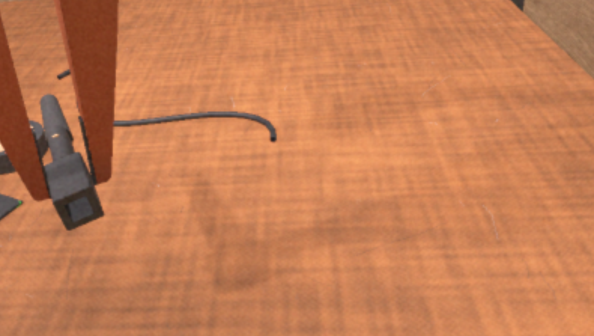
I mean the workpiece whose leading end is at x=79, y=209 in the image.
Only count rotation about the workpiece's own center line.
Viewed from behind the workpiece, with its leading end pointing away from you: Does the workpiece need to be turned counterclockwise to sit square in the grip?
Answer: yes

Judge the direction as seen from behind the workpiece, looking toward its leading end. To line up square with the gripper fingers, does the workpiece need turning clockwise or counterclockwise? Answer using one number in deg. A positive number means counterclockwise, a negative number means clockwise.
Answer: +10.2

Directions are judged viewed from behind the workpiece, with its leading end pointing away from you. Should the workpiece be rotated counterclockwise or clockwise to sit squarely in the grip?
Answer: counterclockwise

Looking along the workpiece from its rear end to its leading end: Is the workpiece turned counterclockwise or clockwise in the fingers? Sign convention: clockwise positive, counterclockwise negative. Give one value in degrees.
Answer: +10.2
